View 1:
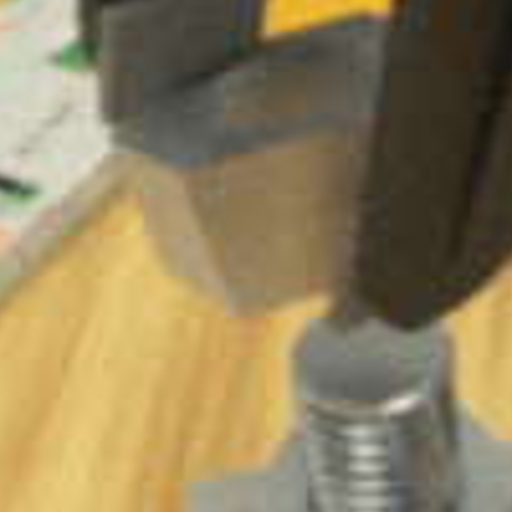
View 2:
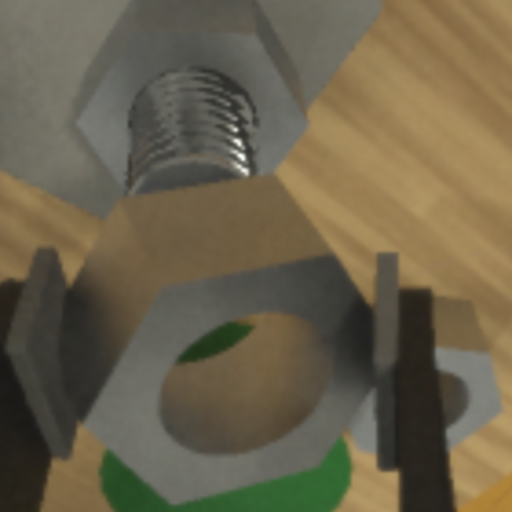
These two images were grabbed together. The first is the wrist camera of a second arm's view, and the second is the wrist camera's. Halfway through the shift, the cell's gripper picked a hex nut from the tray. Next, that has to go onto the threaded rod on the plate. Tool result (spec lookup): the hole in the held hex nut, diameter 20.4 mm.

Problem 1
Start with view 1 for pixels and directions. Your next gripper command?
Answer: Swing the hex nut's rear end 11 degrees right and 14 degrees to the near side, pivoting on its leading end. Shift the hex nut 2.9 mm right and 1.6 mm to the far side. Then push it straight on.
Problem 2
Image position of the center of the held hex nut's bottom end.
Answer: (327, 224)
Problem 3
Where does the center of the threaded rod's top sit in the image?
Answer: (370, 350)
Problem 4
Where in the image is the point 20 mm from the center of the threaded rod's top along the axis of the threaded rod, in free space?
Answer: (354, 219)
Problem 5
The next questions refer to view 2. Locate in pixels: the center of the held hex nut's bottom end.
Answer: (197, 297)
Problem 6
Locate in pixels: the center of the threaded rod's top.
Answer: (194, 216)
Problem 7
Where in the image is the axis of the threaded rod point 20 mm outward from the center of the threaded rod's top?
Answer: (197, 312)
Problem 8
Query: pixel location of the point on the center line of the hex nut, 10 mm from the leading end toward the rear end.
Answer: (225, 348)
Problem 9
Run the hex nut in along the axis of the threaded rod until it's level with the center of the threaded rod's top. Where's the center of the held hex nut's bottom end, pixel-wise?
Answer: (194, 197)
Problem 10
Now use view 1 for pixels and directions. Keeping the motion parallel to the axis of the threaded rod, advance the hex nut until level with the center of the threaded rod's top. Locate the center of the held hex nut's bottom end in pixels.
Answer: (346, 363)
